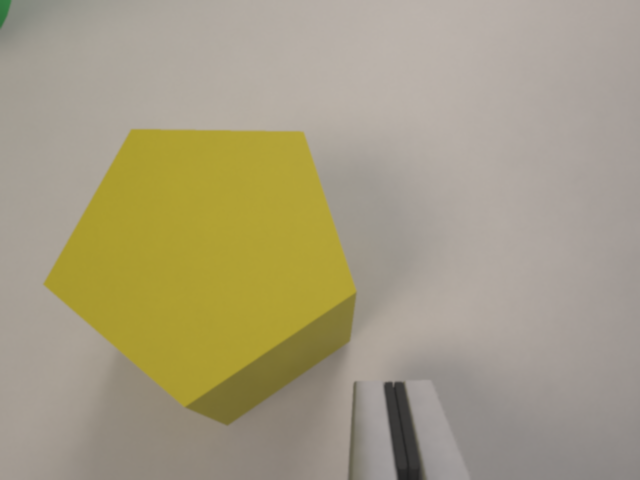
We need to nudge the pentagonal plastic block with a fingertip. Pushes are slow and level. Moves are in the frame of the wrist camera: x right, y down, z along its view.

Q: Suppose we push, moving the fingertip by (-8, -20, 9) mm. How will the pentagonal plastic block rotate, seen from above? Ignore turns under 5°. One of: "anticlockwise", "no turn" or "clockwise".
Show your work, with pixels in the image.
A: The push goes from (391, 425) to (342, 299).
In the image, it goes mostly up.
The center of mass is at (223, 276). Projected to the push's height, it's at (230, 288).
The push's line passes right of the center of mass.
Pushing up, right of the center of mass, turns it counterclockwise.
Answer: anticlockwise
